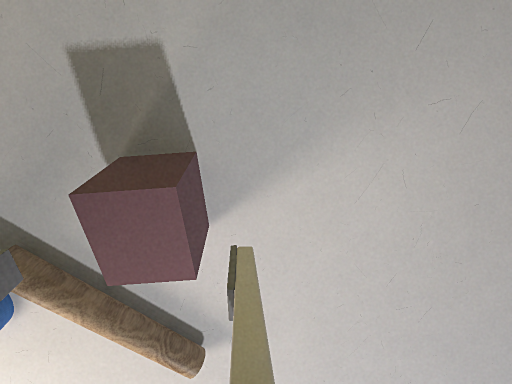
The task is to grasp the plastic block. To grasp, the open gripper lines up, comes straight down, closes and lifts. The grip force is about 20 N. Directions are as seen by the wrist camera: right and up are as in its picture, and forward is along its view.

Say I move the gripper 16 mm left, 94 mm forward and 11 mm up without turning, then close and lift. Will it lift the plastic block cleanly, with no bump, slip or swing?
Yes.

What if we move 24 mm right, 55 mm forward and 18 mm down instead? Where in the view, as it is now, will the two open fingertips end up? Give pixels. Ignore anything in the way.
(142, 268) and (280, 266)

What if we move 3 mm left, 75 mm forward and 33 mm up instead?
(114, 183) and (236, 182)

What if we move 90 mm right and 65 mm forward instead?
(254, 235) and (381, 233)
